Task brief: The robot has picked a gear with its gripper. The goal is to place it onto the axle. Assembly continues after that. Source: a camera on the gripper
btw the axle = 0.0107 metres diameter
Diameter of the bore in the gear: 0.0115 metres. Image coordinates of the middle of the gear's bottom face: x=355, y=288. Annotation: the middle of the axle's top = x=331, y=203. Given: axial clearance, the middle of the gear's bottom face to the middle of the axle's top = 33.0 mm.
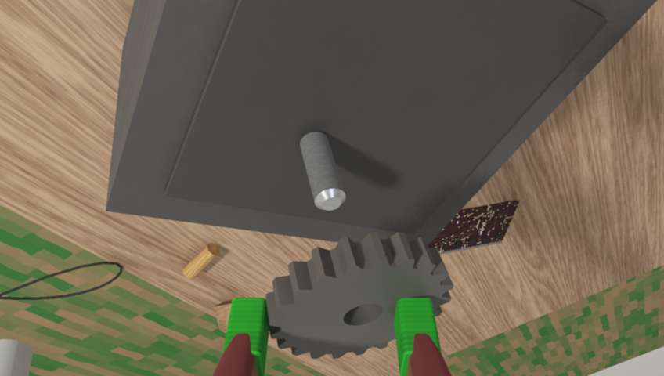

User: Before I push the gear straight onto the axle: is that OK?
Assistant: Yes. It's lined up and straight, so guide it straight on.
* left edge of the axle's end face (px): x=321, y=206
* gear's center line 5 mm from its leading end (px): x=360, y=303
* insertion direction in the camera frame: [-0.22, -0.72, 0.65]
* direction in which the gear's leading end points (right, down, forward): [-0.22, -0.72, 0.66]
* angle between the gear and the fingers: 14.5 degrees
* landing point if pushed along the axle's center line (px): x=331, y=203
